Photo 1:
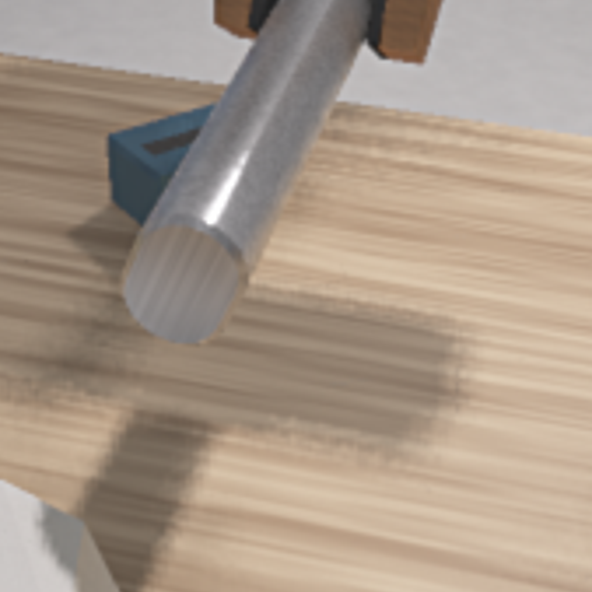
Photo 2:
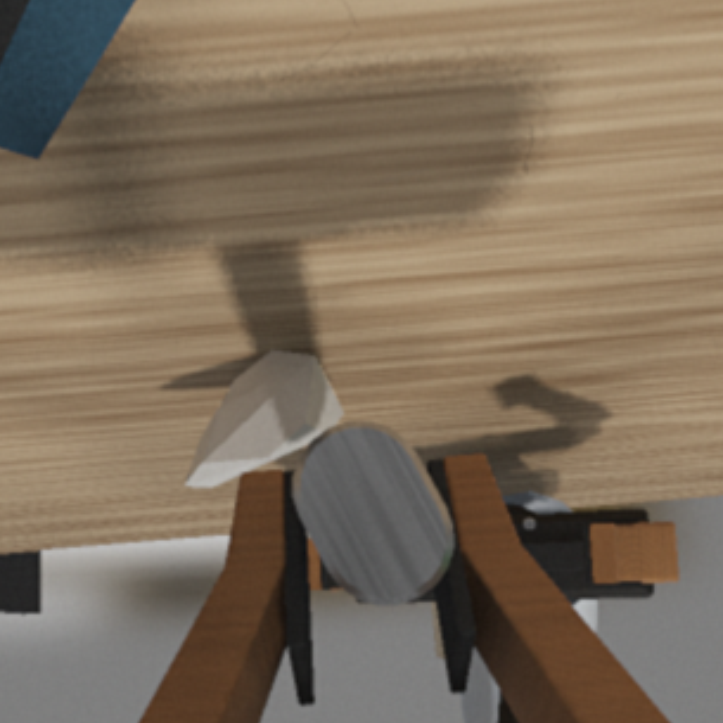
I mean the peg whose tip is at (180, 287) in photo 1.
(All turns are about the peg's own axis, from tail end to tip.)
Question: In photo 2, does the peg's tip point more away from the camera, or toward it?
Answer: Away
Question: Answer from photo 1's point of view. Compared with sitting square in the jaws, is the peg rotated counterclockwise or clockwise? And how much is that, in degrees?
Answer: Clockwise, 23 deg
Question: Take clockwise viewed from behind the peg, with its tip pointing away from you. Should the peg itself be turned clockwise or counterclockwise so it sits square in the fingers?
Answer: Clockwise
